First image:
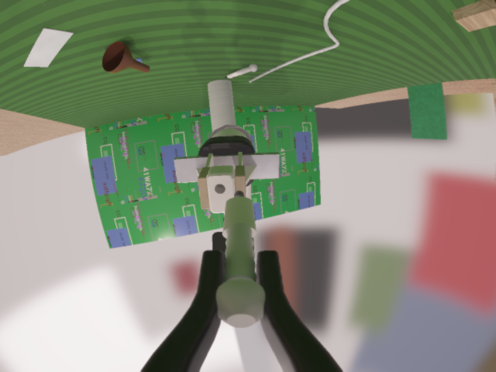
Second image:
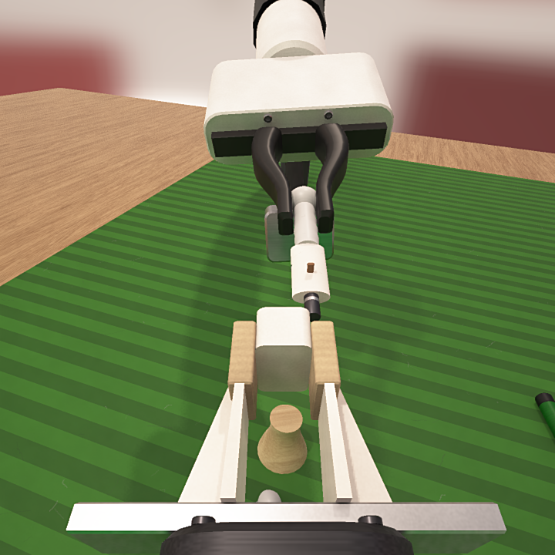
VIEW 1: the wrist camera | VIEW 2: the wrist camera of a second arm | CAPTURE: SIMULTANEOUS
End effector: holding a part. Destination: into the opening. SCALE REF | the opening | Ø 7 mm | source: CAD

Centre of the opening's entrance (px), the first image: [219, 188]
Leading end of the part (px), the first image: [239, 195]
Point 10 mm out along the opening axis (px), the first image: [218, 195]
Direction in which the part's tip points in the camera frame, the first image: [-0.04, -0.41, 0.91]
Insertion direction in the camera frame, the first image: [-0.04, -0.41, 0.91]
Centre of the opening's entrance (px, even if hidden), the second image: [280, 337]
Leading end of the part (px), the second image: [312, 317]
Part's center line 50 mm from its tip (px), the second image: [306, 233]
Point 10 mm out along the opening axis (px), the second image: [280, 315]
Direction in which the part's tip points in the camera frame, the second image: [0.00, 0.71, -0.70]
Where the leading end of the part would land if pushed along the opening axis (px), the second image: [314, 336]
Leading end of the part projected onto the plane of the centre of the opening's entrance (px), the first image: [239, 189]

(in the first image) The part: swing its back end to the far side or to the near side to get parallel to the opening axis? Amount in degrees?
0 degrees

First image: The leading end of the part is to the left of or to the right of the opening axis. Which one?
Right

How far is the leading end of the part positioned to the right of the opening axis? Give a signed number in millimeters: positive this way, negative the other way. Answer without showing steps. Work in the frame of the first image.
+12.1
